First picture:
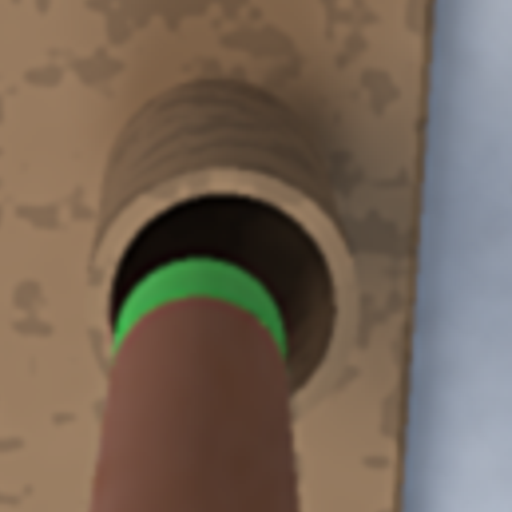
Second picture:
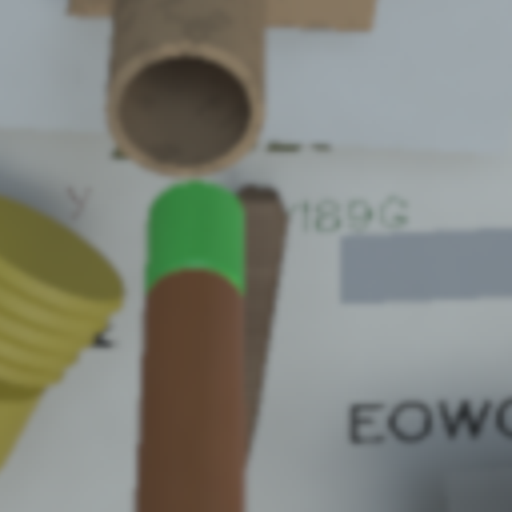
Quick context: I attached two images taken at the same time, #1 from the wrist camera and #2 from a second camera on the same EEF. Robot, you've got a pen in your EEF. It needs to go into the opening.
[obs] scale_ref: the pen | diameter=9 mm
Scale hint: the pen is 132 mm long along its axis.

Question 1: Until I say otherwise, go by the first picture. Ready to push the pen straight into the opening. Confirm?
Yes. It's lined up and straight, so push it straight in.
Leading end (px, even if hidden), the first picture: (199, 341)
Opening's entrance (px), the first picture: (222, 308)
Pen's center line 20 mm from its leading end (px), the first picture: (197, 410)
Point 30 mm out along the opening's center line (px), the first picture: (228, 406)
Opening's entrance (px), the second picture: (185, 112)
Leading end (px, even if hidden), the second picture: (195, 213)
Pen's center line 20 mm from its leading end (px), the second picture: (192, 359)
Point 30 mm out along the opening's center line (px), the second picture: (176, 316)
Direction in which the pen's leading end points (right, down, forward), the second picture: [0.05, -0.77, 0.64]
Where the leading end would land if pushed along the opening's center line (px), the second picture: (199, 118)
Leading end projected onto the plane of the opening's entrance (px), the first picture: (198, 297)
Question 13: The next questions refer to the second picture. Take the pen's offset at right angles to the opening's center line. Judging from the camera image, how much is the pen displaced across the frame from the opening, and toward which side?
1.4 mm toward the right
